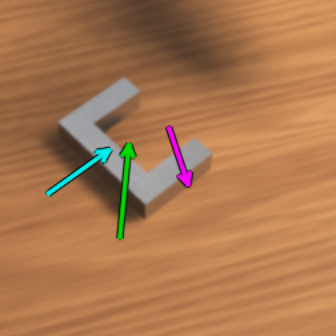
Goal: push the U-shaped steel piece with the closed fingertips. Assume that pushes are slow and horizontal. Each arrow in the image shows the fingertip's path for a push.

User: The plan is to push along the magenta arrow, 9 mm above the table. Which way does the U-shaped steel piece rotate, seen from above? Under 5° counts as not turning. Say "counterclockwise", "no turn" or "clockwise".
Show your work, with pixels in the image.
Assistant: The push goes from [169, 128] to [188, 184].
In the image, it goes mostly down.
The center of mass is at [126, 150].
The push's line passes right of the center of mass.
Pushing down, right of the center of mass, turns it clockwise.
Answer: clockwise
